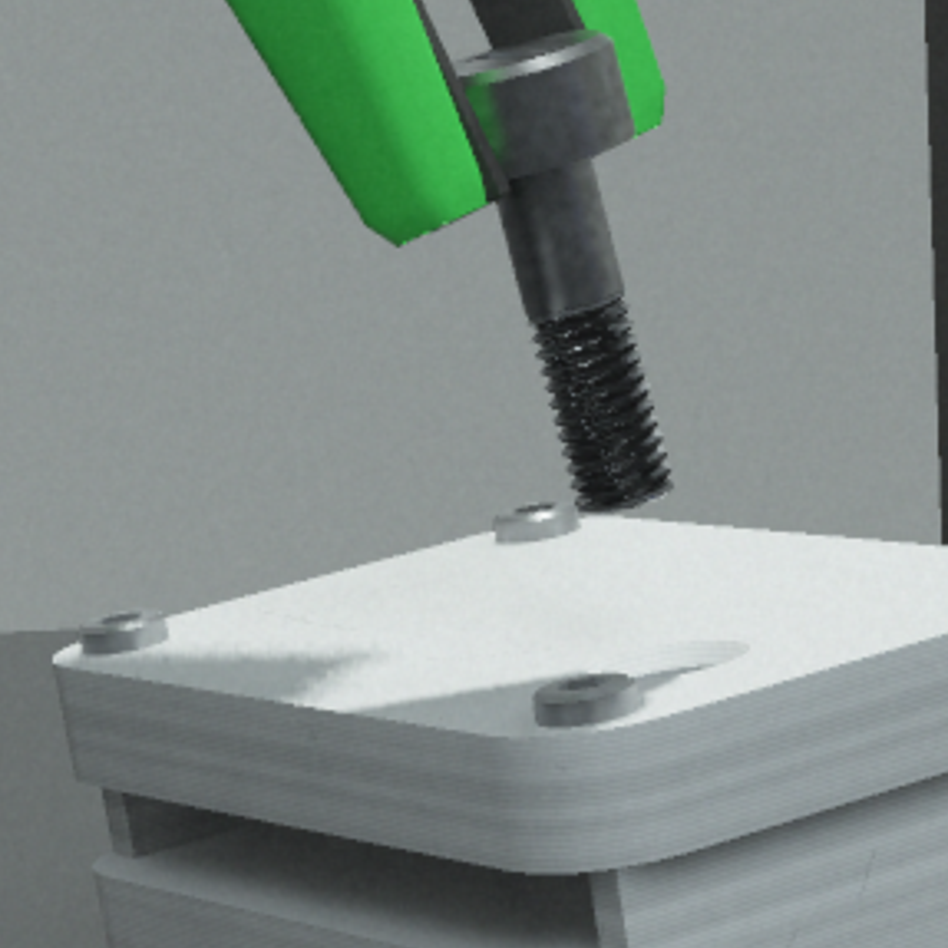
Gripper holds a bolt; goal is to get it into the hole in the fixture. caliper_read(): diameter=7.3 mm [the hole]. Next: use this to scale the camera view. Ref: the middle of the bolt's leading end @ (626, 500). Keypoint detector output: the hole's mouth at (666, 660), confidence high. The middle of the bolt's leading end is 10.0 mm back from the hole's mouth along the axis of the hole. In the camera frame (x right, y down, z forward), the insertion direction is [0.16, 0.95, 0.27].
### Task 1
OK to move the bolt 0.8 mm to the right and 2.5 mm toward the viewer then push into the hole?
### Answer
Not yet. That move goes the wrong way. Swing the bolt's rear end 5° to the right and 2° away from the viewer, pivoting on its tip. Shift the bolt 0.8 mm to the right and 2.5 mm away from the viewer. Then push it straight in.
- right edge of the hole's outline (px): (728, 650)
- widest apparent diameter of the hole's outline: 124 px
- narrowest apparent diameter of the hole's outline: 24 px
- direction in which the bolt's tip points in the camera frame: [0.25, 0.92, 0.30]
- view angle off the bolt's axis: 79°
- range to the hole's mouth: 29.2 cm
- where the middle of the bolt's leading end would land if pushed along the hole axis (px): (654, 671)
